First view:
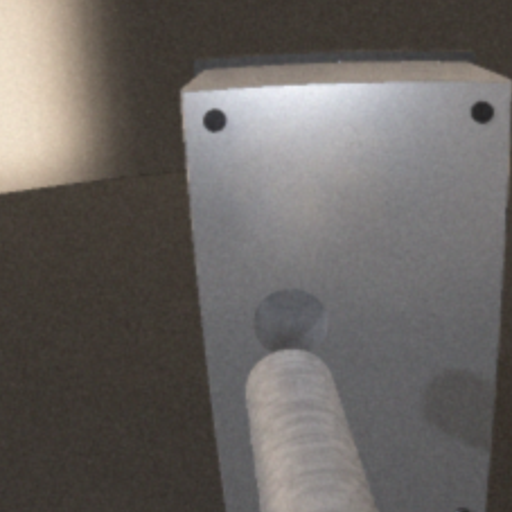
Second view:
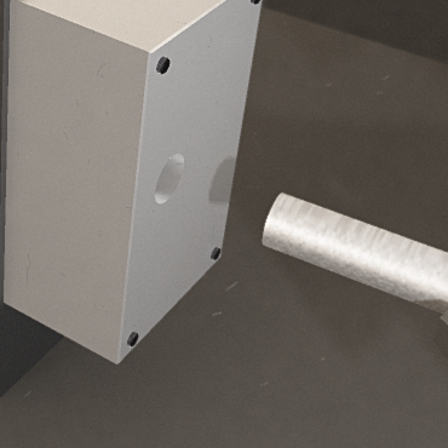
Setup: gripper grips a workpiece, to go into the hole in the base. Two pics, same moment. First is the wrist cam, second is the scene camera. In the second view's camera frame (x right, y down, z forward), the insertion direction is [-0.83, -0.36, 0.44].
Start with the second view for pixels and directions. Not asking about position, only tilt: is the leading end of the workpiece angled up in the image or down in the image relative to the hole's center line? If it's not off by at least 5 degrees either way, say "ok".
ok
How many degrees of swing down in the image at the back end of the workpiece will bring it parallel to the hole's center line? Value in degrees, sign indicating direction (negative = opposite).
4
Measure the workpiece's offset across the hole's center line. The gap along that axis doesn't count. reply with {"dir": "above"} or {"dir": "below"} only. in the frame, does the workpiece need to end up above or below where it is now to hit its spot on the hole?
{"dir": "below"}
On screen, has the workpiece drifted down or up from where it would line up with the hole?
Up
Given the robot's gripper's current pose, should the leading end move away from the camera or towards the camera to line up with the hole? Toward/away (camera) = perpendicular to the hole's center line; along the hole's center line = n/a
away
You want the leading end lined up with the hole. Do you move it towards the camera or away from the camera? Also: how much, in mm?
1.3 mm away
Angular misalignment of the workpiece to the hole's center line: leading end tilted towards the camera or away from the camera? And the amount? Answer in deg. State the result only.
5 degrees towards
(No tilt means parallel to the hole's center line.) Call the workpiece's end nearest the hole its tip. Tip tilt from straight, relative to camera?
5° toward the camera.
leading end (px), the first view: [289, 389]
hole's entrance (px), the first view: [290, 323]
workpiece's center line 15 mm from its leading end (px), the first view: [301, 442]
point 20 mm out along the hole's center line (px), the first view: [291, 373]
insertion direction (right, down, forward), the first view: [-0.09, -0.51, 0.86]
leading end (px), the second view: [273, 219]
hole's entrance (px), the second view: [169, 178]
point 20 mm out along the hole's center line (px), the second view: [239, 210]
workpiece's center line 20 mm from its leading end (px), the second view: [354, 249]
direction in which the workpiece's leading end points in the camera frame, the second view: [-0.88, -0.31, 0.36]
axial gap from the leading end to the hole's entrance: 28.9 mm
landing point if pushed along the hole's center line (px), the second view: [170, 173]
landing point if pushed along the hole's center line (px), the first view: [289, 314]
